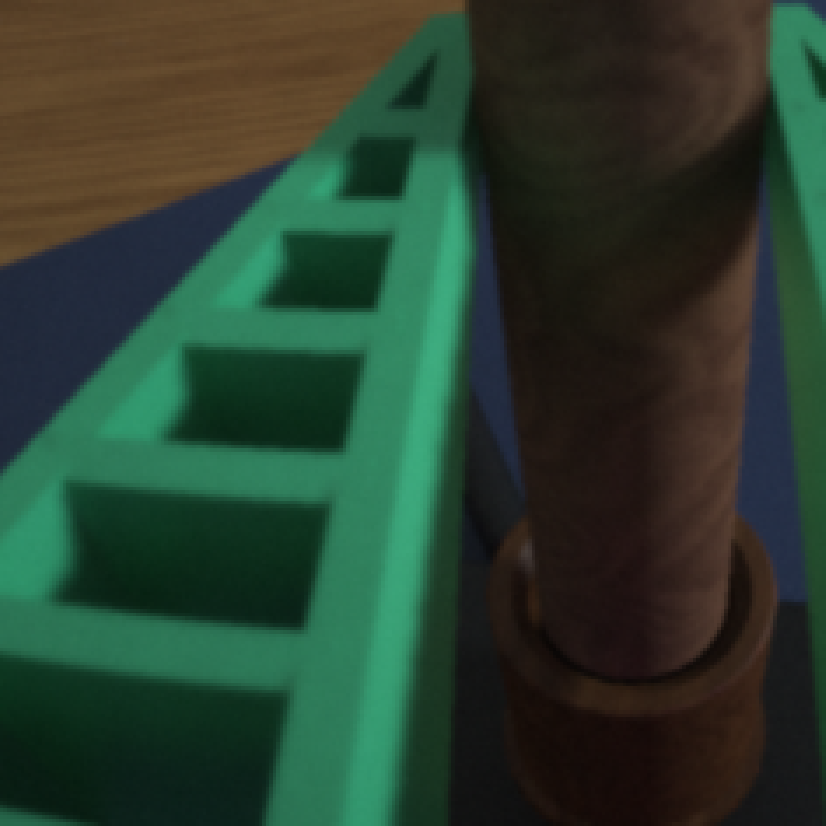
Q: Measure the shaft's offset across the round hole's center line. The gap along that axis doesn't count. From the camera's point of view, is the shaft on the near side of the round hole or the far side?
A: The near side.
